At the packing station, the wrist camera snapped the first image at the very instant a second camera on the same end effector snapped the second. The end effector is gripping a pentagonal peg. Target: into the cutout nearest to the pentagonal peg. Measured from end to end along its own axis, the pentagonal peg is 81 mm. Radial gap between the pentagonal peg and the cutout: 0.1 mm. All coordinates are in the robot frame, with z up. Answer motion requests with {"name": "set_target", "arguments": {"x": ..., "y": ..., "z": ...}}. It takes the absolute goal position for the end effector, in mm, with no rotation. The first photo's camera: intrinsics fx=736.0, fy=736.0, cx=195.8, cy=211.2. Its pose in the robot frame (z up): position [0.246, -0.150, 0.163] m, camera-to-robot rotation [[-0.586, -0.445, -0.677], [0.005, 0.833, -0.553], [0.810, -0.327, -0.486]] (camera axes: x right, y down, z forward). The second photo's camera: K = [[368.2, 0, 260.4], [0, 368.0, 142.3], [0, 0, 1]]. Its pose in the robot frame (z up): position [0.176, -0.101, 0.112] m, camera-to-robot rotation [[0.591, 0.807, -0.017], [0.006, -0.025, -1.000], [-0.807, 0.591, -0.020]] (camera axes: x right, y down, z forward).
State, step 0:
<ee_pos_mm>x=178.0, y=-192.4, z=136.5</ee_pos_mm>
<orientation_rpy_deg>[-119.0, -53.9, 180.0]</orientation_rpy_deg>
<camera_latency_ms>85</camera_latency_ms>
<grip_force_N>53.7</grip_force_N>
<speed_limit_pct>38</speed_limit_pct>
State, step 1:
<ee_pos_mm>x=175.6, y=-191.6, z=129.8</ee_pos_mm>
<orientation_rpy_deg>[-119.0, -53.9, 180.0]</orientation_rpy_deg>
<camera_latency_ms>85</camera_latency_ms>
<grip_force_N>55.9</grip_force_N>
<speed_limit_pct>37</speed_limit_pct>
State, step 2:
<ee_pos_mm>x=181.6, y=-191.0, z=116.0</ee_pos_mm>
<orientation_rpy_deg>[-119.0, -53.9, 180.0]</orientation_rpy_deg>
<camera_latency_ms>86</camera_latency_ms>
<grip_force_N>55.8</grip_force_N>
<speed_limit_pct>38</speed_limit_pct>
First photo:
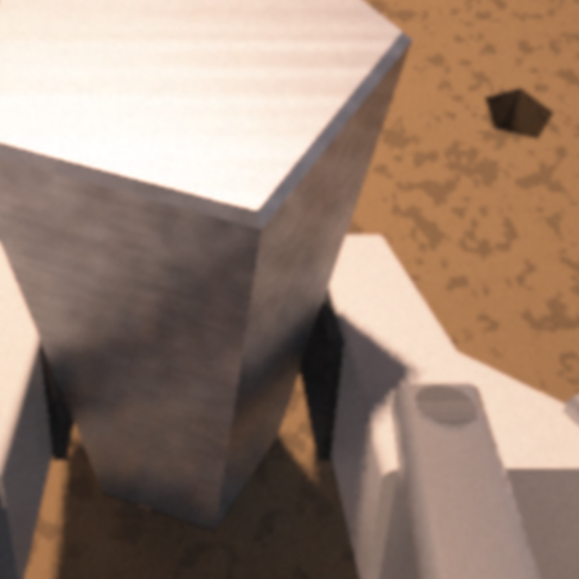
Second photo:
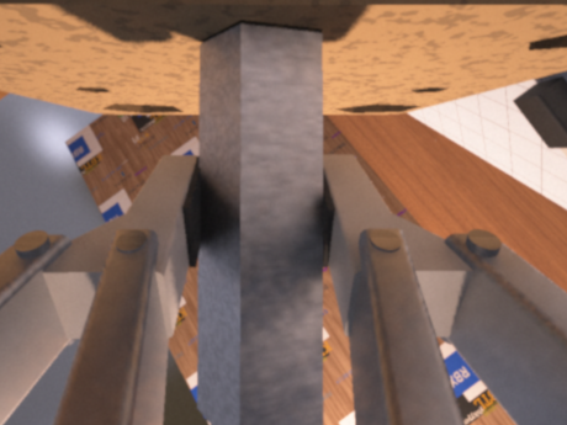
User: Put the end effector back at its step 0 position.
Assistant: {"name": "set_target", "arguments": {"x": 178.0, "y": -192.4, "z": 136.5}}

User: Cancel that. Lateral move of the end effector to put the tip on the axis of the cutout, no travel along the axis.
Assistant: {"name": "set_target", "arguments": {"x": 181.6, "y": -191.1, "z": 116.0}}
